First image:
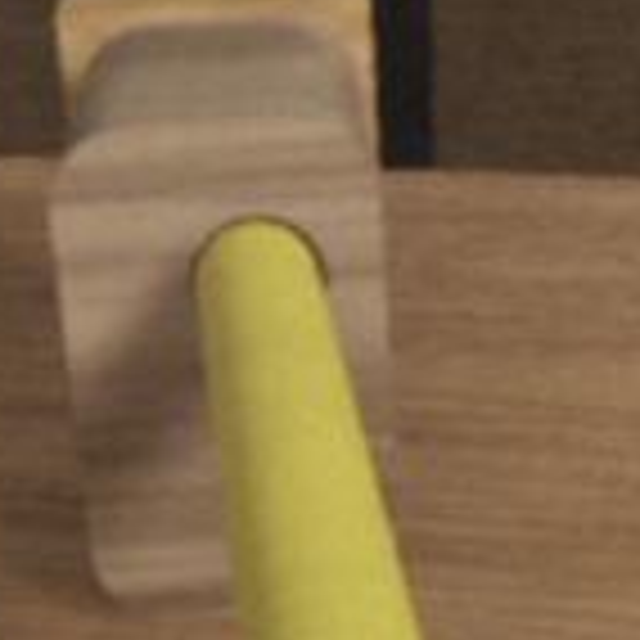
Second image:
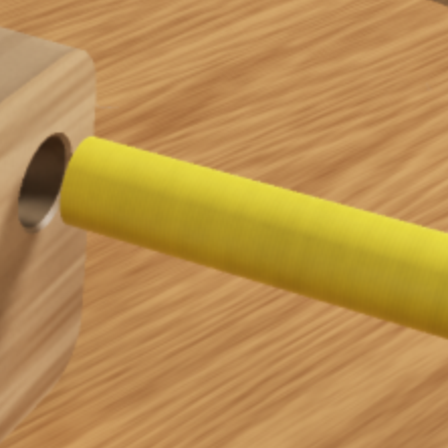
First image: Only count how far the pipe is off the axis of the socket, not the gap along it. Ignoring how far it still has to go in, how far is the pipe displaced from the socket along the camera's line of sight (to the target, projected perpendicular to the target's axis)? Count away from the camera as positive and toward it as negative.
-2.3 mm
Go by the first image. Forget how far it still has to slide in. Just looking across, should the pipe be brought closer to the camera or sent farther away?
farther away
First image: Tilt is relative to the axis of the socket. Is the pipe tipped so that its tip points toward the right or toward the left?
Its tip points toward the left.
